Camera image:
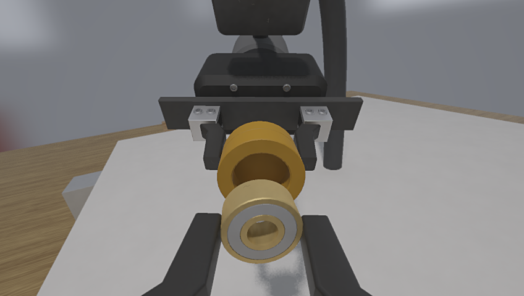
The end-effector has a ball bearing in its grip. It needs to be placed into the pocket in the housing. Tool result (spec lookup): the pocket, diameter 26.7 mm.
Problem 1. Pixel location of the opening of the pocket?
(261,179)
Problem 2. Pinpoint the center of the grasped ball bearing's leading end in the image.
(258,211)
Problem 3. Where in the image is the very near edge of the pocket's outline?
(259,153)
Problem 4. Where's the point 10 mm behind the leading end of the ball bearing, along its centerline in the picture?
(262,231)
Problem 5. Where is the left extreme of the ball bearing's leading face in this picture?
(222,215)
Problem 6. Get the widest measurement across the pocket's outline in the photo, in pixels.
58 px
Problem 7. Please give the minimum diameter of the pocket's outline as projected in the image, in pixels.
49 px
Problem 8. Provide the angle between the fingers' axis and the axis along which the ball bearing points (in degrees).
10 degrees
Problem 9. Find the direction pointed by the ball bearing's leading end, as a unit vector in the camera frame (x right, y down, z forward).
[-0.11, -0.36, 0.93]
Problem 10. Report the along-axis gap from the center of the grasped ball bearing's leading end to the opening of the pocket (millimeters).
23 mm
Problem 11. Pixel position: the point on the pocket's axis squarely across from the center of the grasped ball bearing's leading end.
(264,215)
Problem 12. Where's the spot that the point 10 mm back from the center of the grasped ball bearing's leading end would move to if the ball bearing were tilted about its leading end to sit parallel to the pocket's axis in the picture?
(259,233)
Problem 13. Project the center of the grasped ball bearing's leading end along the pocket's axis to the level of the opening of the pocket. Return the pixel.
(257,176)
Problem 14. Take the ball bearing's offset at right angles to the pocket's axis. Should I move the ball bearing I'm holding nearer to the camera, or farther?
I should move it farther.
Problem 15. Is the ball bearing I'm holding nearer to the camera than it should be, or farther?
It's nearer than it should be.
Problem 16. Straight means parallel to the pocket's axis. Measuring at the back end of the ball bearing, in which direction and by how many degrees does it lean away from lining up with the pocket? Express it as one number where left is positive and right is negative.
-5°
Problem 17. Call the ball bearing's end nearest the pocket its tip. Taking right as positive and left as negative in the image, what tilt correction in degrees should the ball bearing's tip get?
5°
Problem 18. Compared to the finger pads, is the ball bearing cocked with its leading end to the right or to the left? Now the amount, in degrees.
Left, 8 degrees
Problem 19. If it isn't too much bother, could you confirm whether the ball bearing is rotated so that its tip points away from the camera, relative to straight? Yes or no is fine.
Yes
